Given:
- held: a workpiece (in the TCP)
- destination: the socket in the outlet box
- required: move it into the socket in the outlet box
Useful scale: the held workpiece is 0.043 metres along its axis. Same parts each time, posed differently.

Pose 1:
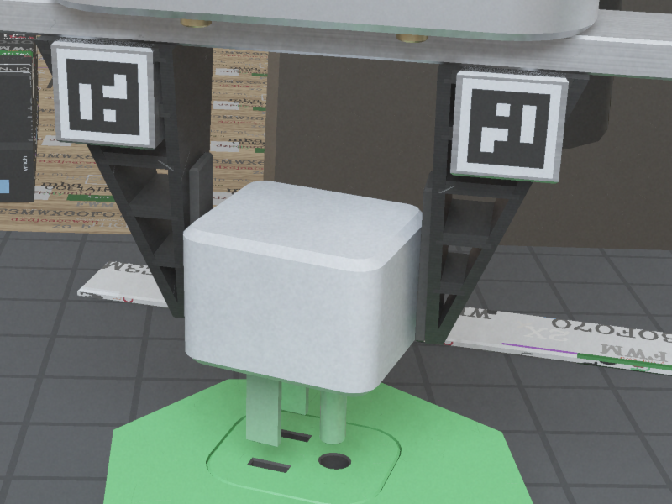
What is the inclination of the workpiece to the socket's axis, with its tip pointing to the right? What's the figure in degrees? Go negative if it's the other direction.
2
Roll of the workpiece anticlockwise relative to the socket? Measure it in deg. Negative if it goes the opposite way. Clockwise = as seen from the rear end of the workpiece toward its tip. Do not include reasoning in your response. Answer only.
-5
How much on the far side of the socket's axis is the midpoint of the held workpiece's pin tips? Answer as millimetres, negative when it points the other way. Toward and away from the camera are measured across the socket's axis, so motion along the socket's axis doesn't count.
-5.5
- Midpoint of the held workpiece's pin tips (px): [303, 432]
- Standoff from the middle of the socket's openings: 7.8 mm

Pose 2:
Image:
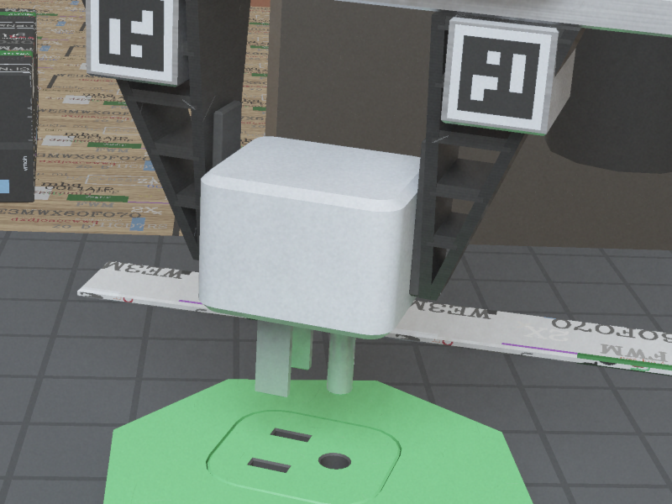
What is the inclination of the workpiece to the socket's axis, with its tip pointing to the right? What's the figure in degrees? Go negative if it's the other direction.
0
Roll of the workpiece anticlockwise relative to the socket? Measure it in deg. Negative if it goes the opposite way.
0
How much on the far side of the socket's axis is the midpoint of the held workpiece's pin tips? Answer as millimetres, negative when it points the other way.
0.0
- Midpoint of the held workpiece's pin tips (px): [309, 385]
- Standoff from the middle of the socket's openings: 14.9 mm

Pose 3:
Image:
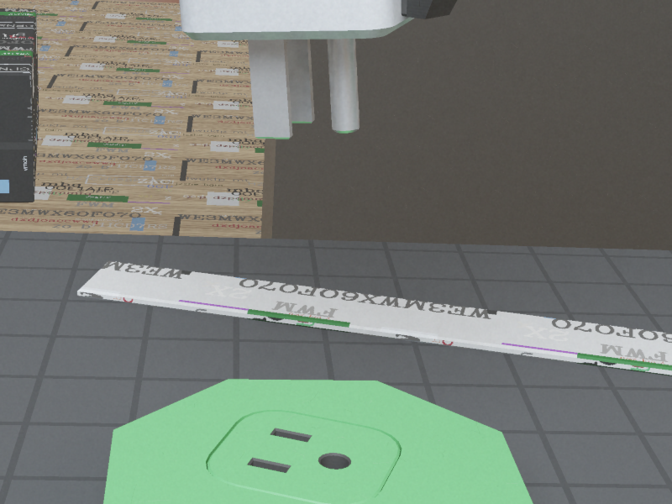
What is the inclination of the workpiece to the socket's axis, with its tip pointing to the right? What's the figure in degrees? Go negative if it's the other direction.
6
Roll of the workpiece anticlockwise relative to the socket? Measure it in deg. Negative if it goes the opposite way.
1
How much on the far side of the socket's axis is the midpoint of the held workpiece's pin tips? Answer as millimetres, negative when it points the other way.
-0.8
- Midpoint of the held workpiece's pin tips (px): [313, 130]
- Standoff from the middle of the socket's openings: 64.4 mm

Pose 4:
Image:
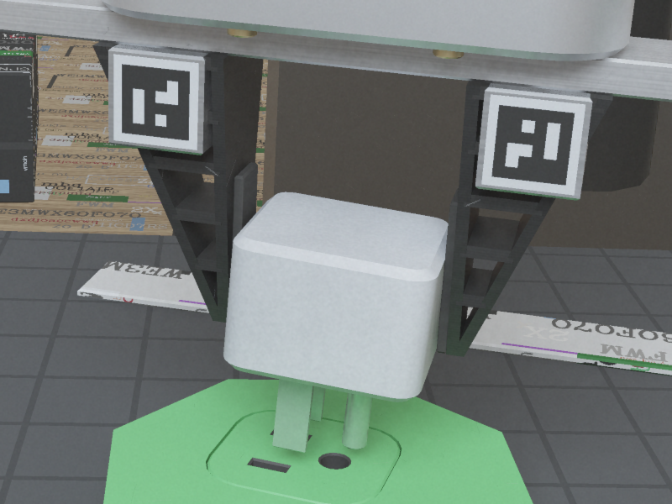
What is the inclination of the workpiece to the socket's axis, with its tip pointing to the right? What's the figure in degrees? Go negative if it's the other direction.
-3
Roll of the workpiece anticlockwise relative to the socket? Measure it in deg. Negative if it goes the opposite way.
5
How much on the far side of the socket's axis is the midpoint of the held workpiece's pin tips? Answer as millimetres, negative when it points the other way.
-0.3
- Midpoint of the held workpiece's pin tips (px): [323, 438]
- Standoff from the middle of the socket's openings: 4.0 mm

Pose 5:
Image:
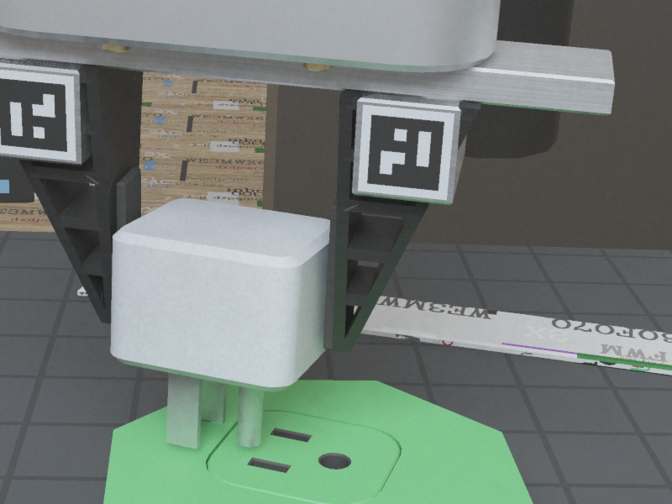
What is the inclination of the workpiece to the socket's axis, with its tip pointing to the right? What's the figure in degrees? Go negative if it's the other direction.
-1
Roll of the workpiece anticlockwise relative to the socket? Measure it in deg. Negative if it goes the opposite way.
-1
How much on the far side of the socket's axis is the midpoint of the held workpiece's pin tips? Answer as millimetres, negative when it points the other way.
4.1
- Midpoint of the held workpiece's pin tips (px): [220, 438]
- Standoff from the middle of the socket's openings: 0.7 mm

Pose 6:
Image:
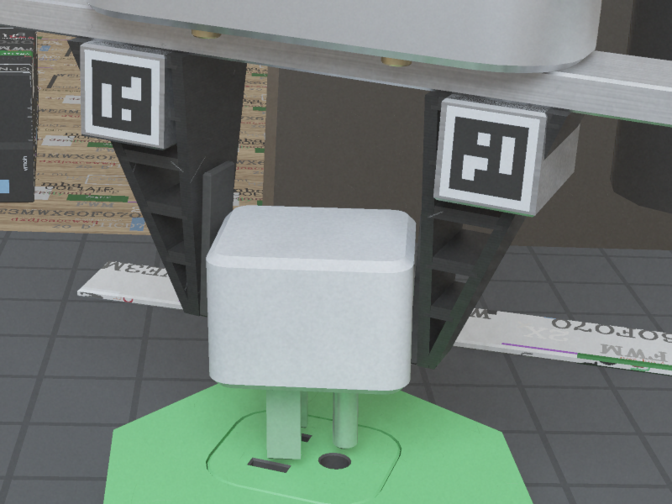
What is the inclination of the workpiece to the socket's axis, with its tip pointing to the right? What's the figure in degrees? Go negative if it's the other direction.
3
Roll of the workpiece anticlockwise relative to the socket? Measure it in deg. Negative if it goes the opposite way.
13
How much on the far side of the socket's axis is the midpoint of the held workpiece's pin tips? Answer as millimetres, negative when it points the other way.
0.8
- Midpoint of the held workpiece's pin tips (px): [314, 443]
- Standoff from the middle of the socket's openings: 2.3 mm

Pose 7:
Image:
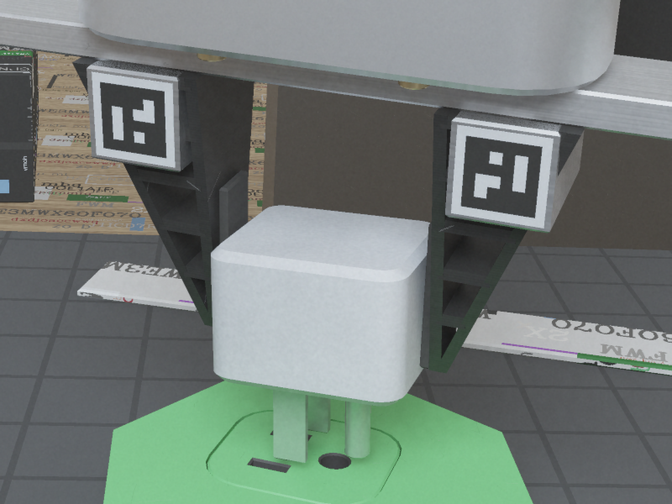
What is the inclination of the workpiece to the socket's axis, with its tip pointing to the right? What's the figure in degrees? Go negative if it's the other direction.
3
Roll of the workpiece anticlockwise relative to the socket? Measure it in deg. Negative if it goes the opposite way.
-2
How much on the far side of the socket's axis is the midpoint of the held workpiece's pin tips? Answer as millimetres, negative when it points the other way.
-1.2
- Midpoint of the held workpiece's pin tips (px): [327, 449]
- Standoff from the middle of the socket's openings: 2.2 mm

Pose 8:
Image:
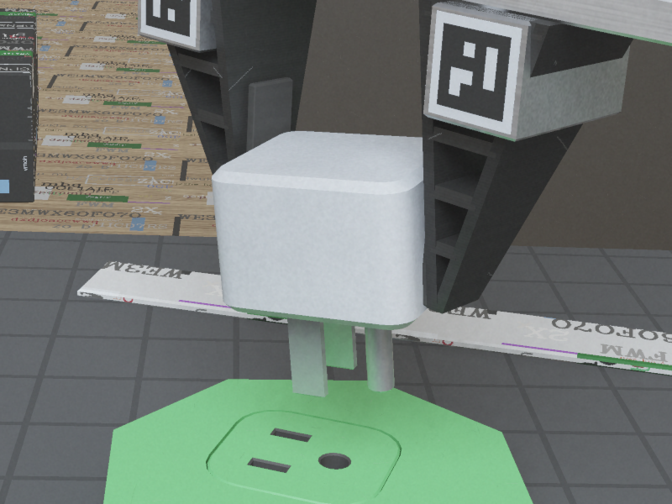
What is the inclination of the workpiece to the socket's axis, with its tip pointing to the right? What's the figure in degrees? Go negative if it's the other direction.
7
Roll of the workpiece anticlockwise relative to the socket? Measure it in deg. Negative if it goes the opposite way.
-8
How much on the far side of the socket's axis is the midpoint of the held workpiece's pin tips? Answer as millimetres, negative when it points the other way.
-7.7
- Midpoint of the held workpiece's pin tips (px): [351, 384]
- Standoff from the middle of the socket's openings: 19.4 mm
